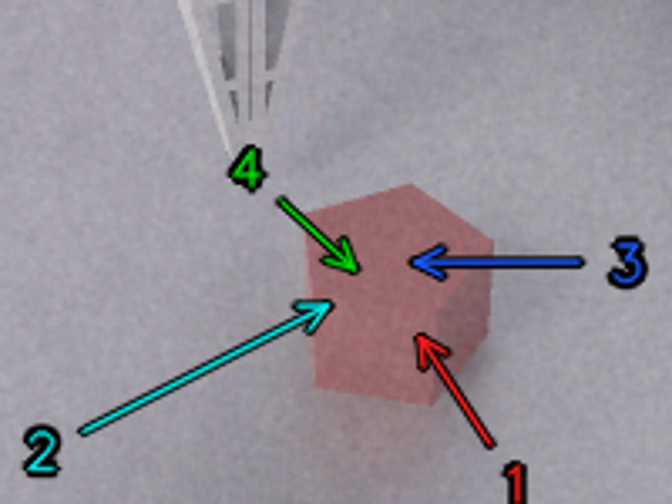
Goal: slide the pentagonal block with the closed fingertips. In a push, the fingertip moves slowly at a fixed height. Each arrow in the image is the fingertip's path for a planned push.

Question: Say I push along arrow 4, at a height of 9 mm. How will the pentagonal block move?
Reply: It slides along with almost no turn.
